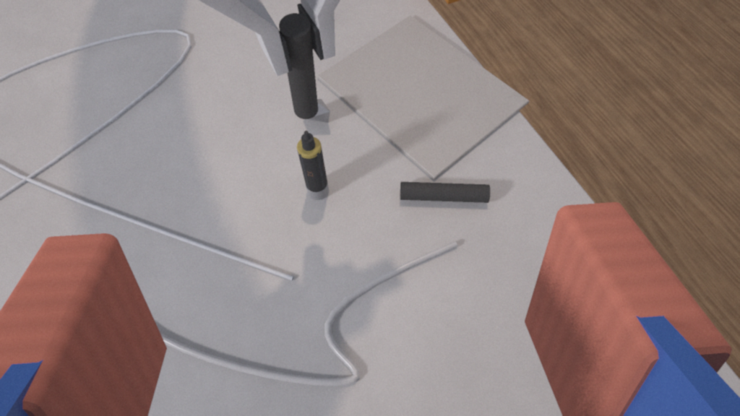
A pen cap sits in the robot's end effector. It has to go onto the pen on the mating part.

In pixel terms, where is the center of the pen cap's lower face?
[306, 109]
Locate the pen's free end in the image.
[306, 132]
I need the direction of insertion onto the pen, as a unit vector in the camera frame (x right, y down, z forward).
[0.01, 0.49, 0.87]
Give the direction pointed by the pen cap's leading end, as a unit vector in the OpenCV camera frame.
[-0.04, 0.38, 0.92]
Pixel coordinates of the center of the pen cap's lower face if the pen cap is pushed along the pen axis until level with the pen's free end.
[313, 146]
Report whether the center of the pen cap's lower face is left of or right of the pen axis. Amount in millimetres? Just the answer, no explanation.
2.3 mm right
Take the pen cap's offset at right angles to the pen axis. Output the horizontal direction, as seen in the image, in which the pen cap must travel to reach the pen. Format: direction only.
left
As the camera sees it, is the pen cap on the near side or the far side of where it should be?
the near side
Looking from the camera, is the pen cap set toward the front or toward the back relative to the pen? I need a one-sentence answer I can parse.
It is set toward the front.
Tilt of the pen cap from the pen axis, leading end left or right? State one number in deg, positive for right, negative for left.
-2
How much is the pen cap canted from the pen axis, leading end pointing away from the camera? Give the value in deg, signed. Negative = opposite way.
7
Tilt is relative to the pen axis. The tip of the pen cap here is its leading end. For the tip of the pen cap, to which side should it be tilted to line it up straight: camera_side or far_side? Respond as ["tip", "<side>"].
["tip", "camera_side"]
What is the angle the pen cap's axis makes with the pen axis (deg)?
7
